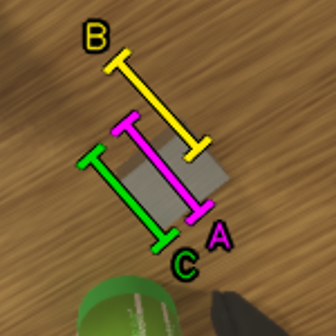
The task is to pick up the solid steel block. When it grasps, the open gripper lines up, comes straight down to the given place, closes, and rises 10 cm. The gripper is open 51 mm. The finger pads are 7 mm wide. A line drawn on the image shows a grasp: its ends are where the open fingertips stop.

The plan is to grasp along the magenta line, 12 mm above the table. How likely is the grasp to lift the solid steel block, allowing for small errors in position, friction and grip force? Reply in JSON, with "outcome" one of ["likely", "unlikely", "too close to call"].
{"outcome": "likely"}
